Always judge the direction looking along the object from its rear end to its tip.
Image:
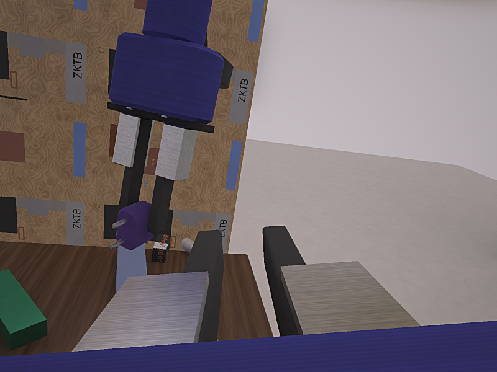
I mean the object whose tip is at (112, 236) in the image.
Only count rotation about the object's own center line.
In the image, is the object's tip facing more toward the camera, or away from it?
toward
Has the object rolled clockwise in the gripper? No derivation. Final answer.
no
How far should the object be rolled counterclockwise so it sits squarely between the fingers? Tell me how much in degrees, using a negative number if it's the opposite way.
-4.3
